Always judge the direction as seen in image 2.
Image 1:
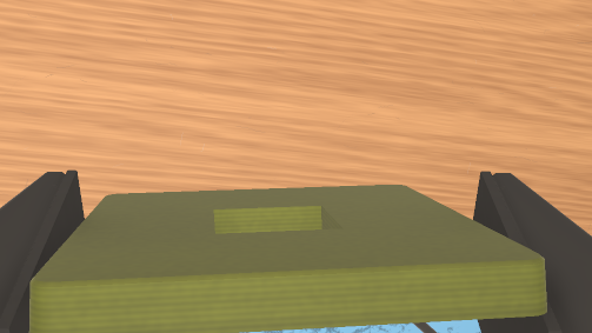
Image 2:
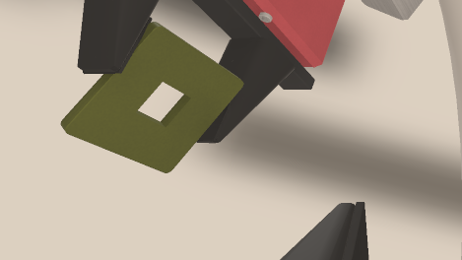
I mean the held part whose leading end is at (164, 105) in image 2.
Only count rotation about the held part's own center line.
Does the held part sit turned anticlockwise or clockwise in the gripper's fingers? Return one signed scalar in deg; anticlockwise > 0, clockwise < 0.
+6

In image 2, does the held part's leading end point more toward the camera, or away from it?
toward
